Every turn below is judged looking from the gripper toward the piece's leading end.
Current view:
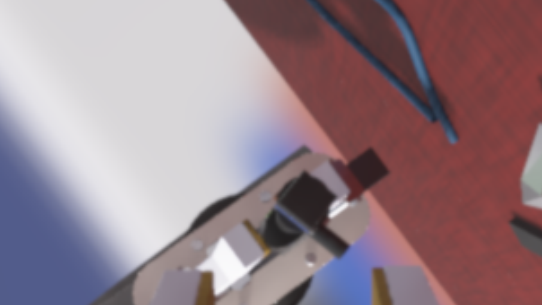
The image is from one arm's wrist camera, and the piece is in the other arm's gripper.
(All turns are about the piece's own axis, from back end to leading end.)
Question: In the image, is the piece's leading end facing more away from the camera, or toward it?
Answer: toward

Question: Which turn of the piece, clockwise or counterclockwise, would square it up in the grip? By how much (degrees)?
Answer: 15 deg counterclockwise
